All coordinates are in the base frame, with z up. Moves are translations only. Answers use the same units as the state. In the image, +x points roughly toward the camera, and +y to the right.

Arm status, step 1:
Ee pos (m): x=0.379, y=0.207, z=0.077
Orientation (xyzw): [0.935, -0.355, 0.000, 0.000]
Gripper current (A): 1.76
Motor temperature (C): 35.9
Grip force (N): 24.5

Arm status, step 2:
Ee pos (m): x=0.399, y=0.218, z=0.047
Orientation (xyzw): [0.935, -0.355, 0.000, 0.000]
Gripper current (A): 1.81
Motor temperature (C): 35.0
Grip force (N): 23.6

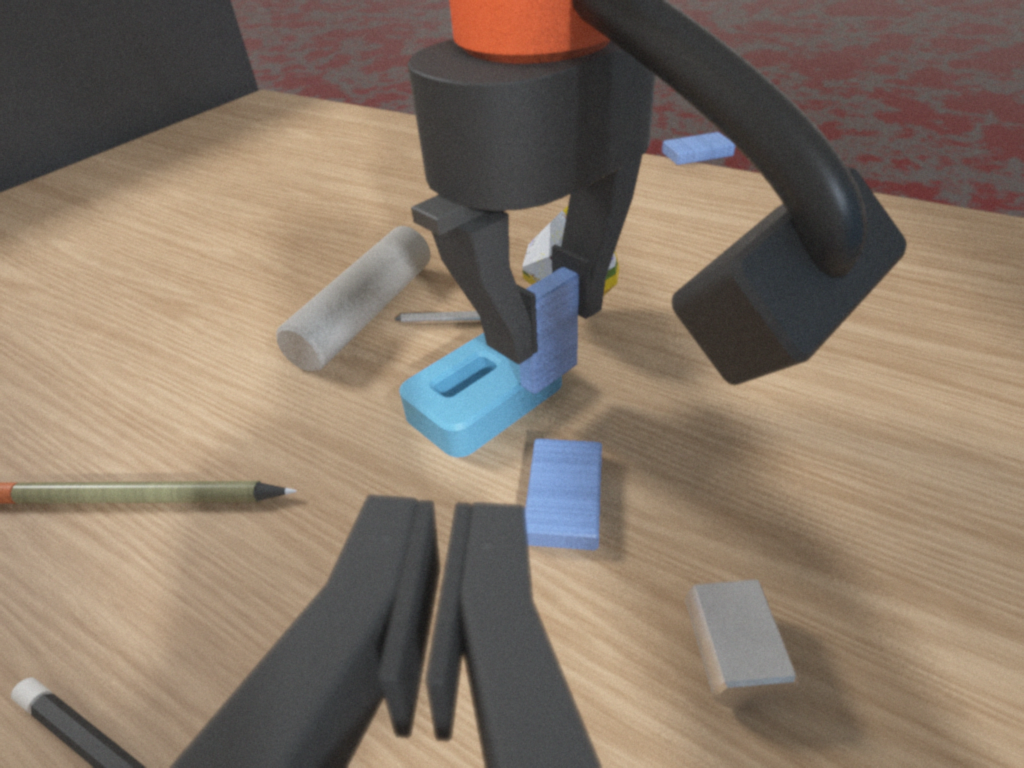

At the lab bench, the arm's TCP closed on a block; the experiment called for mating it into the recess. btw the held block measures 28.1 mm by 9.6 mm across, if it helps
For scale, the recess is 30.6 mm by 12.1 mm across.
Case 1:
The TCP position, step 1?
x=0.379, y=0.207, z=0.077
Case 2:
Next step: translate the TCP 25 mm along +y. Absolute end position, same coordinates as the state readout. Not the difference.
x=0.399, y=0.243, z=0.047
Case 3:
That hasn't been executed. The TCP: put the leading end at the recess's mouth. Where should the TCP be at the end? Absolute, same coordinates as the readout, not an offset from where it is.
x=0.395, y=0.180, z=0.045
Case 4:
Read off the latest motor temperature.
35.0 C
